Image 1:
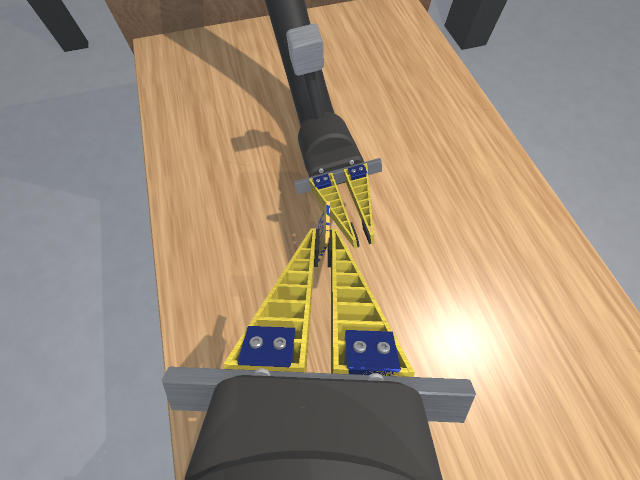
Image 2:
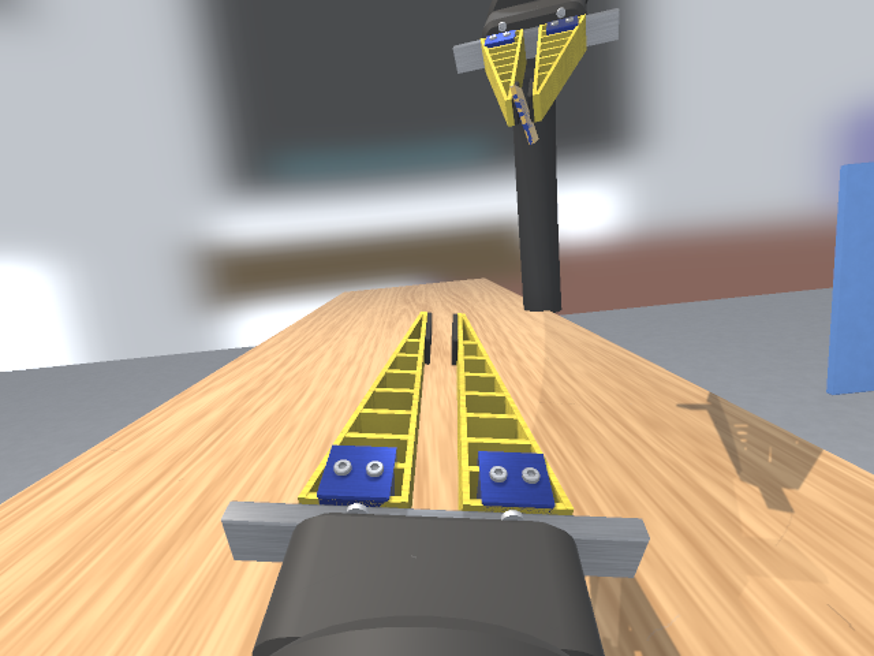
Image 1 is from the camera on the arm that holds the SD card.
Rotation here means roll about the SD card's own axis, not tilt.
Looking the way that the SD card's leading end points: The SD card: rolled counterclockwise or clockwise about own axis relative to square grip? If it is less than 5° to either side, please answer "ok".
Clockwise

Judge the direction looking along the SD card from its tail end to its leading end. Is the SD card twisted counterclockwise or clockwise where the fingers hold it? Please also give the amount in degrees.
15° clockwise

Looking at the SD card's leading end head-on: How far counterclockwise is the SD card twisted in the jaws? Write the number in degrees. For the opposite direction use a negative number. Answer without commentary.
15

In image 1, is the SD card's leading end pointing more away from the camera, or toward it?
Away

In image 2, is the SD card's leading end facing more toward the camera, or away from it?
Toward
